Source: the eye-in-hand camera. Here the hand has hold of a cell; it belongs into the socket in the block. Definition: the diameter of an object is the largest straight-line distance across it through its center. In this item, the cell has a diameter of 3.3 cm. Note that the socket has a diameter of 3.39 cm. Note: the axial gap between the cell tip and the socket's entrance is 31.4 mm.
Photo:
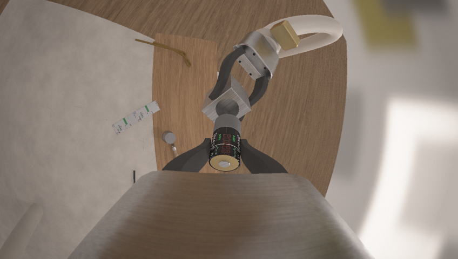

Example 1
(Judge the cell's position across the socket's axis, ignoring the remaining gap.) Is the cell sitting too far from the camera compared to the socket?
Yes
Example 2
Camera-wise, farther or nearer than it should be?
Farther
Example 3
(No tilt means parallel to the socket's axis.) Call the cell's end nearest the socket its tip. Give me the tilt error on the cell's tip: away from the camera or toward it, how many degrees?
Toward the camera, 9°
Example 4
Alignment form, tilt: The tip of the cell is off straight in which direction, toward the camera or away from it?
The tip is off straight by 9° toward the camera.
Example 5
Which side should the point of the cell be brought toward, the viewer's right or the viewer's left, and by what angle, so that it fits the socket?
The viewer's left, 3°
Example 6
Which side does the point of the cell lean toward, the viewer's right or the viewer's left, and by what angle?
The viewer's right, 3°
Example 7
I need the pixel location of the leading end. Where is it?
(227, 123)
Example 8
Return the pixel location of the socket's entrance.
(227, 109)
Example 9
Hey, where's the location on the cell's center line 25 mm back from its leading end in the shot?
(226, 138)
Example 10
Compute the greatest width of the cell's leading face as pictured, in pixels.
26
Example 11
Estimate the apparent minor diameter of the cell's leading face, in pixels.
19
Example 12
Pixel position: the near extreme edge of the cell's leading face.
(227, 113)
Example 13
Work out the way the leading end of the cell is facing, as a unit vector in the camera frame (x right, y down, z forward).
[0.05, -0.70, 0.71]
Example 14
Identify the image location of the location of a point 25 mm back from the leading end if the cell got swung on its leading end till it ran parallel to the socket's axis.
(227, 135)
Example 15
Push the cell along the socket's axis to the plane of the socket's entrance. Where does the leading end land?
(227, 111)
